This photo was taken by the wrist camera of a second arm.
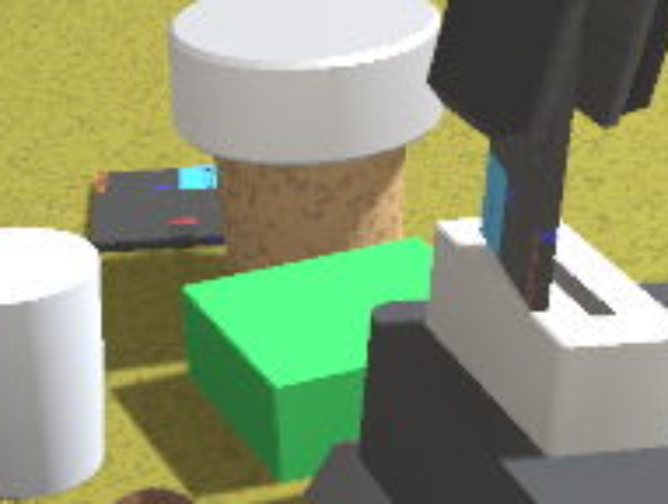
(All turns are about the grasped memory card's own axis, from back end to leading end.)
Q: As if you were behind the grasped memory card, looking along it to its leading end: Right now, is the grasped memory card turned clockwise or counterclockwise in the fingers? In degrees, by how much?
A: clockwise, 30°
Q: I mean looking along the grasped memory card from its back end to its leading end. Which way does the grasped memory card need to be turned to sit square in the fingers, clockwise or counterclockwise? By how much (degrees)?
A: counterclockwise, 30°
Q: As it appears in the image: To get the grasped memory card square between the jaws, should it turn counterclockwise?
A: yes
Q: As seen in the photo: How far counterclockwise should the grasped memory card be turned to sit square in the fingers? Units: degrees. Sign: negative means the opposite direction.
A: 30
